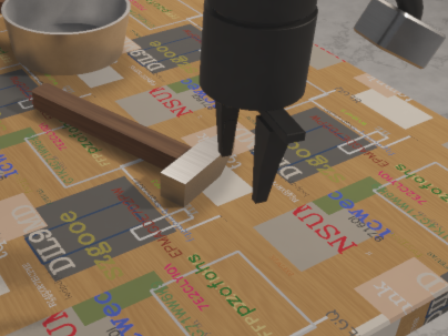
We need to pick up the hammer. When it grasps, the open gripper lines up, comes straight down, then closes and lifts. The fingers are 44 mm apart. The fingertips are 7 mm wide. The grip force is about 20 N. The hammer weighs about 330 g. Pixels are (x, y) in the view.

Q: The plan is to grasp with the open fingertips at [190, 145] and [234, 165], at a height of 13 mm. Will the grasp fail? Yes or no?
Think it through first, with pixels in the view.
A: Way in: clear.
The fingers overlap it by 10 mm from their tips.
Width at the pads: 21 mm
Once gripped, the pads press on it about 15° from head-on.
Weight: about 330 g
Center of mass: [188, 163], 23 mm horizontally from the middle of where it's gripped
The pads can hold that.
Answer: No
